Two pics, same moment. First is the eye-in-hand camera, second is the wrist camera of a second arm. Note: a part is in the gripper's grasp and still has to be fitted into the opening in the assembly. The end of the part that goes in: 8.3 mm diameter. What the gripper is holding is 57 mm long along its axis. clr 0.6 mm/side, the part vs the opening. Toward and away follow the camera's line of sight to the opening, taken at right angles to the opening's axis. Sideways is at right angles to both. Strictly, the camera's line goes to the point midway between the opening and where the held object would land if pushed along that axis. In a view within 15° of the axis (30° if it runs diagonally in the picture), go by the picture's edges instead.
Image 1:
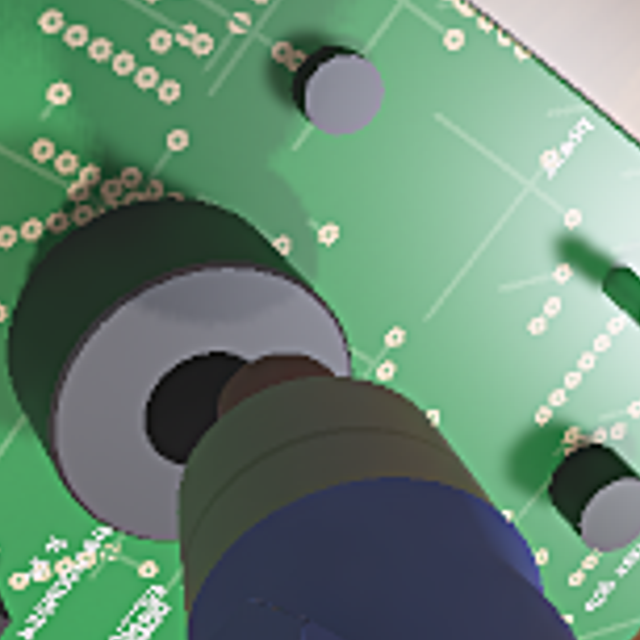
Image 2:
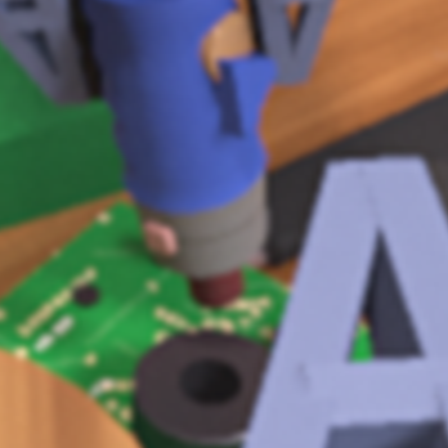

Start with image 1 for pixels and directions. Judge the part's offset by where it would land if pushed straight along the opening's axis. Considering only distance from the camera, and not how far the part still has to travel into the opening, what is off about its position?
It is too close to the camera
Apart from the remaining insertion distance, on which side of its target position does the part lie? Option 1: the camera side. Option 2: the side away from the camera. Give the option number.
1
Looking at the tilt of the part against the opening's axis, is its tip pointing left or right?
right
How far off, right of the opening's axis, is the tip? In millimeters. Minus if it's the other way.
4
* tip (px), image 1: (279,406)
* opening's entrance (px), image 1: (206,410)
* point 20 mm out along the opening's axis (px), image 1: (316,566)
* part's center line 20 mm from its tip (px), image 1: (351,590)
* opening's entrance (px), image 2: (210,382)
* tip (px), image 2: (217,291)
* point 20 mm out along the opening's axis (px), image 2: (218,283)
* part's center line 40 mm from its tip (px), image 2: (175,69)
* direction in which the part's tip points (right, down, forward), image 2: [0.22, 0.74, 0.64]
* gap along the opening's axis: 12 mm
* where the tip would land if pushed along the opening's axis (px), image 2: (213,348)
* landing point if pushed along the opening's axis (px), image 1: (215,324)
